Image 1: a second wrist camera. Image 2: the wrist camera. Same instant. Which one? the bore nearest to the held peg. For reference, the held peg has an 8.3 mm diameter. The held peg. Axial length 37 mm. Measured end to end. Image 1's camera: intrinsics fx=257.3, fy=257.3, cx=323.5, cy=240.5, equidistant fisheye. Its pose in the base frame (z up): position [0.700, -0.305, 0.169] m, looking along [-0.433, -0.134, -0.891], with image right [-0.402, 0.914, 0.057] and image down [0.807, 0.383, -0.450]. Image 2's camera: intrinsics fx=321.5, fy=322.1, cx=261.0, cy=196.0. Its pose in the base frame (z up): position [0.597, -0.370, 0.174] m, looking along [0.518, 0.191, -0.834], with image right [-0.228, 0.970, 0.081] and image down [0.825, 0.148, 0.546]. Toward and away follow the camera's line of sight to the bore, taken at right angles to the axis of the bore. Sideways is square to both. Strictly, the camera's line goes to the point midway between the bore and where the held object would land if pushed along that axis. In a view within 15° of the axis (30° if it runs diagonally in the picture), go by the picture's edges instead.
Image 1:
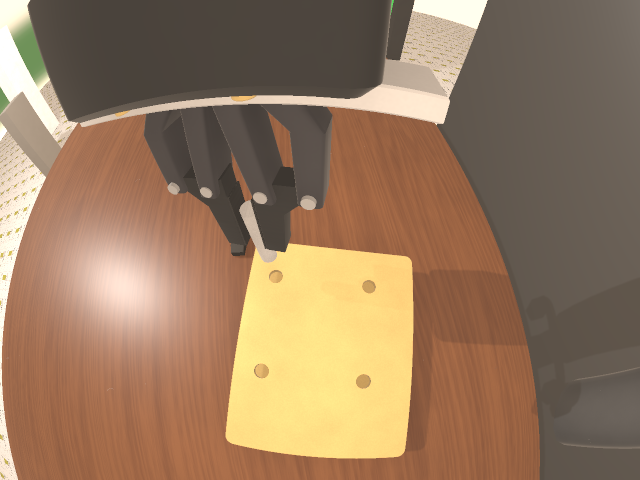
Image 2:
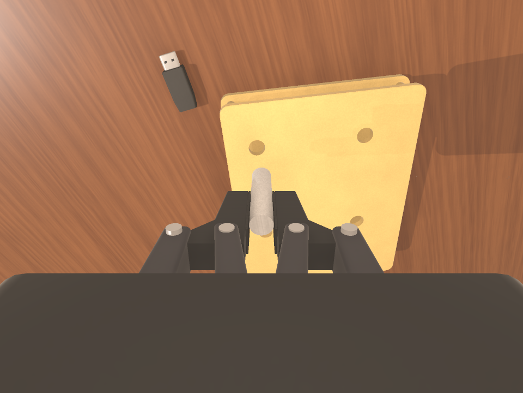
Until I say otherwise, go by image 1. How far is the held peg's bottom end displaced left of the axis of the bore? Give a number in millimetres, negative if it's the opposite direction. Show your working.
Leading end at [268, 255], bore at [275, 276]
Gap along the axis ≈ 30.6 mm
Pushed straight in, it lands at [275, 275]
Its miss has a component of 0.4 px right
Scale that way ≈ 1.65 px/mm
Offset = 0.4 / 1.65 = 0.2 mm
Final answer: -0.2
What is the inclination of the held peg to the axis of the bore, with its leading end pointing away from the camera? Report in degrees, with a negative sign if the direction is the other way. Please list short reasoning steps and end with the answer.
Leading end at [268, 255]
30 mm back along its center line: [254, 219]
If it were straight, that would be at [258, 224]
The difference has a component of 6.1 px farther from the camera
At about 2.12 px/mm, that's 6.1 / 2.12 = 2.9 mm
Its rear end leans asin(2.9 / 30) = 6° that way, so its leading end points closer to the camera
Final answer: -6
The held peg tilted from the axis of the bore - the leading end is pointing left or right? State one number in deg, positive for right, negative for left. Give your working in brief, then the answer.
Leading end at [268, 255]
30 mm back along its center line: [254, 219]
If it were straight, that would be at [258, 224]
The difference has a component of 2.6 px left
At about 2.51 px/mm, that's 2.6 / 2.51 = 1.0 mm
Its rear end leans asin(1.0 / 30) = 2° that way, so its leading end points right
Final answer: 2
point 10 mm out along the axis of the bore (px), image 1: [273, 270]
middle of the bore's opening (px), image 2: [256, 147]
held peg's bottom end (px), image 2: [261, 176]
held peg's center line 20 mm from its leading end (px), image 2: [261, 199]
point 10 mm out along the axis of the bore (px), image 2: [258, 156]
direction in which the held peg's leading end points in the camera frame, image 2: [0.00, -0.50, 0.87]
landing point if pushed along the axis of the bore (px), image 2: [256, 146]
